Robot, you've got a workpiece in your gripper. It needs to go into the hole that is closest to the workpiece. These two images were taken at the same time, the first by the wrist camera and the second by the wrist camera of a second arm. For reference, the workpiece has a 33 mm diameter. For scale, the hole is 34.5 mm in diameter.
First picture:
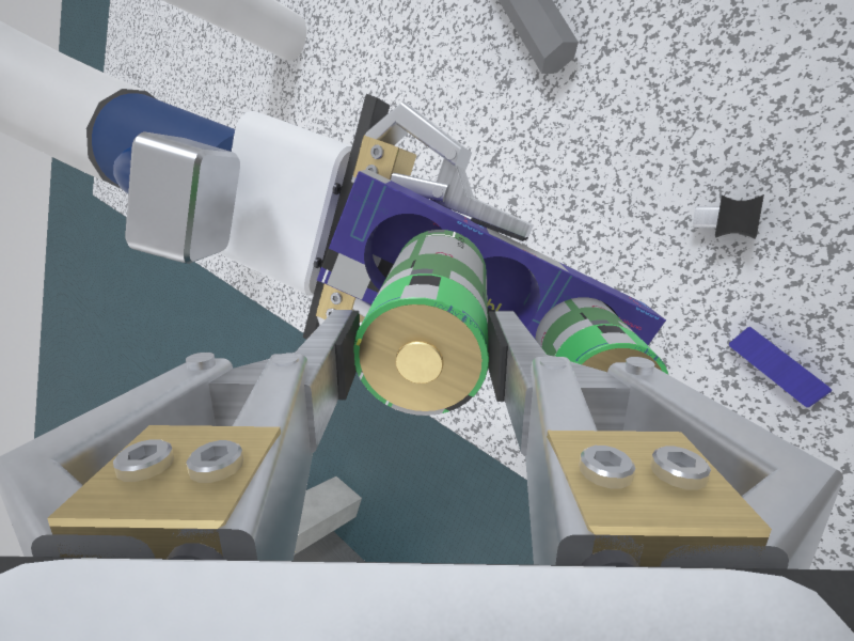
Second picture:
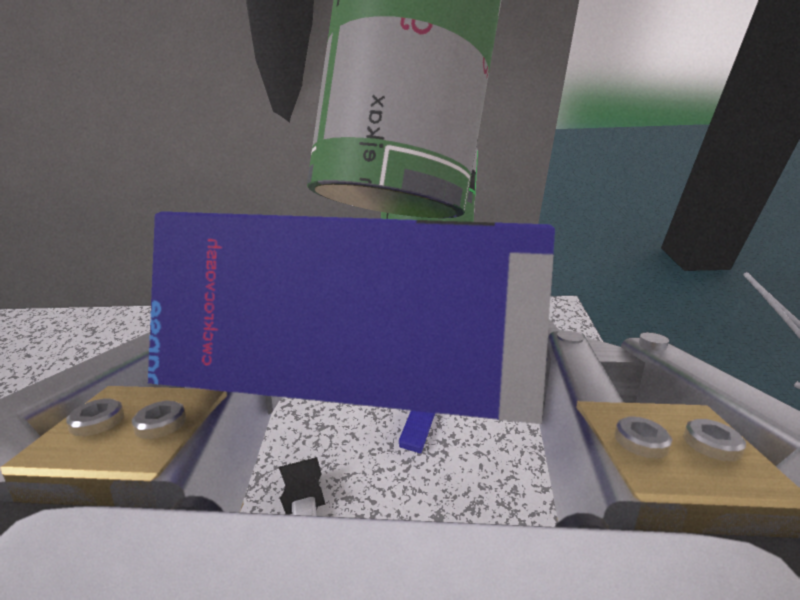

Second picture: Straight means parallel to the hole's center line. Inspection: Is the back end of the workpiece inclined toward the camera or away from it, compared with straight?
The back end is inclined 3° toward the camera.
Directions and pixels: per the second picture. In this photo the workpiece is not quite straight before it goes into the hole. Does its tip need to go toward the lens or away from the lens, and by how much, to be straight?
Toward the lens, 3°
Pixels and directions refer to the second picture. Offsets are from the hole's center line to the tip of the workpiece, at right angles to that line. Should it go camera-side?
Yes.
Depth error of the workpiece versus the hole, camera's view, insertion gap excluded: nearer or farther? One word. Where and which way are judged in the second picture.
farther
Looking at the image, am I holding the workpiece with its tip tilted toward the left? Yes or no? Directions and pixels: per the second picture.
Yes
